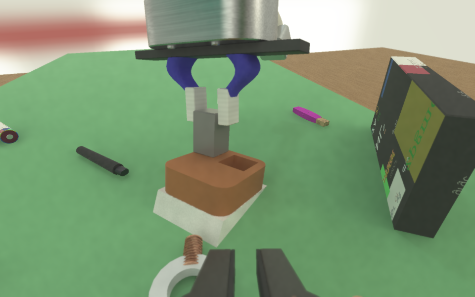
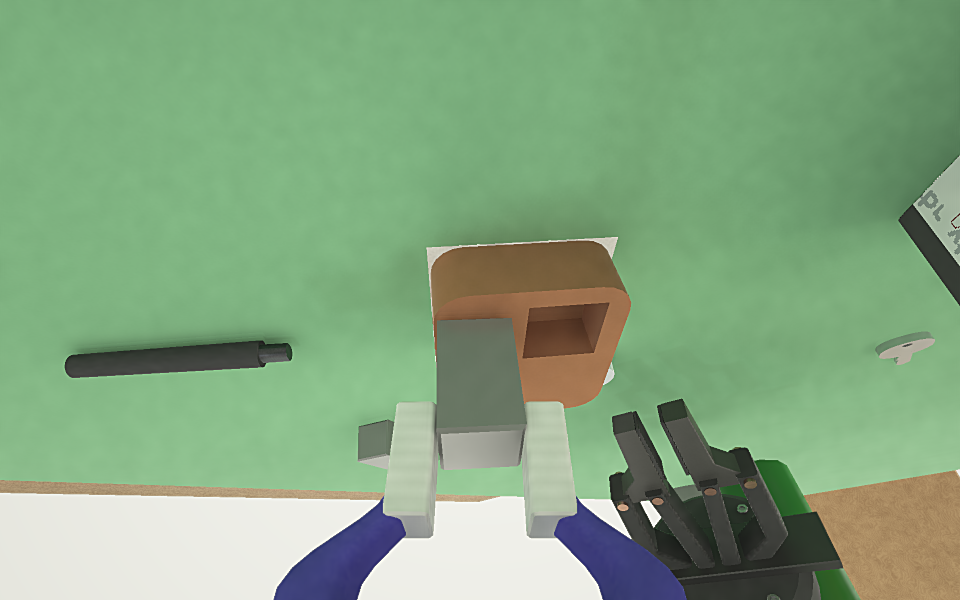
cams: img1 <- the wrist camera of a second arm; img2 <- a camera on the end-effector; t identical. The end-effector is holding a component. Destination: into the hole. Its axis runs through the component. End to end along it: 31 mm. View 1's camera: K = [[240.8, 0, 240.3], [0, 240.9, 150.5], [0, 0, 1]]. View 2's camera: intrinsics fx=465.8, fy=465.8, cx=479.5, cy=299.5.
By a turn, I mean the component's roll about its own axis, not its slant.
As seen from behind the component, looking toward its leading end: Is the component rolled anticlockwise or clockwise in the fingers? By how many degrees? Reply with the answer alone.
Clockwise, 1 degree
